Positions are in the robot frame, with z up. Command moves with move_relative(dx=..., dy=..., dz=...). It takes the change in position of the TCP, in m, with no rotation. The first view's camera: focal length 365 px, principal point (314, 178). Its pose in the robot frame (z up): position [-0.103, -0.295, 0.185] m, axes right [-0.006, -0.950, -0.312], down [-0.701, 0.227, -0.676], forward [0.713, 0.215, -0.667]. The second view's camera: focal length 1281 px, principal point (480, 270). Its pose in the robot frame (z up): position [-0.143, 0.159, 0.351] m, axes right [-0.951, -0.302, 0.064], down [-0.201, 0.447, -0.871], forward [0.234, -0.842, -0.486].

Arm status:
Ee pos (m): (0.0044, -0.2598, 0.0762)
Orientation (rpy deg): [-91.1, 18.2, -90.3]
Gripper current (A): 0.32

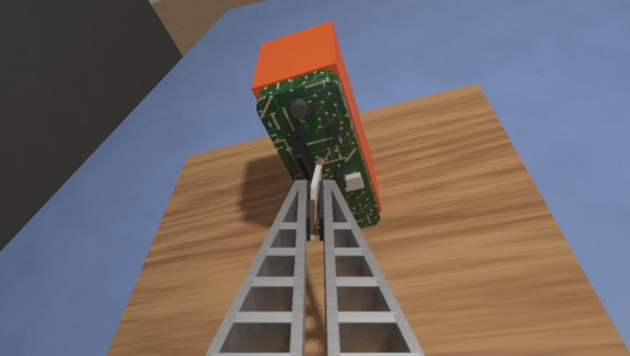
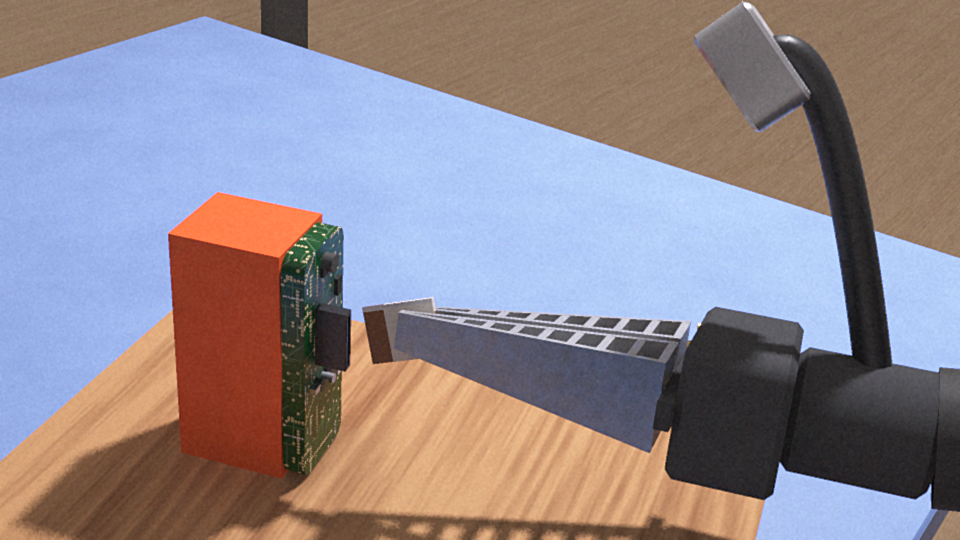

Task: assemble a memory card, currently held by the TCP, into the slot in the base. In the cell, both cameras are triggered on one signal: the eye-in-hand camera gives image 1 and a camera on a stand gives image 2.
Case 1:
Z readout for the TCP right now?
0.0762 m
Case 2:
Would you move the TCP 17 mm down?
move_relative(dx=0.0000, dy=0.0000, dz=-0.0170)
